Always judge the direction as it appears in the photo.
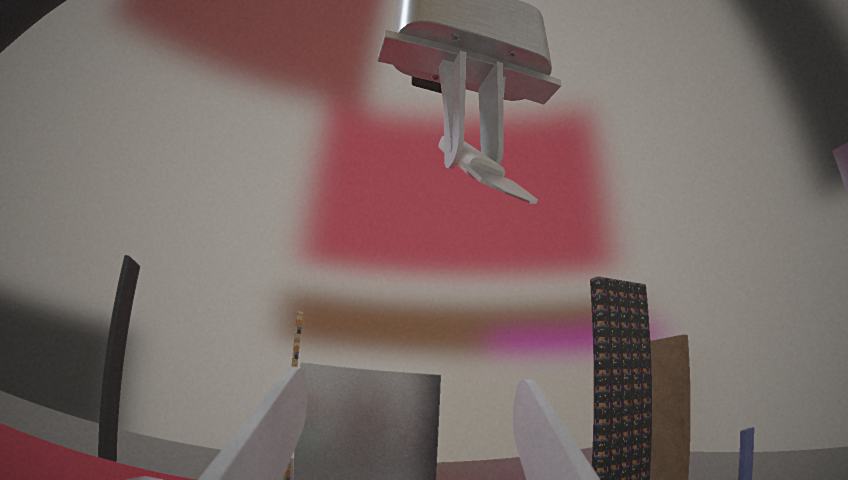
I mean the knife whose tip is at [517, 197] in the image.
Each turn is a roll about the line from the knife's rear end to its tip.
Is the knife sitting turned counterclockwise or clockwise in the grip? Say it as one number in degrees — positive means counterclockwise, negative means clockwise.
-8.5
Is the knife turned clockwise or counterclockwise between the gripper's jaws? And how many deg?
8.5 degrees clockwise
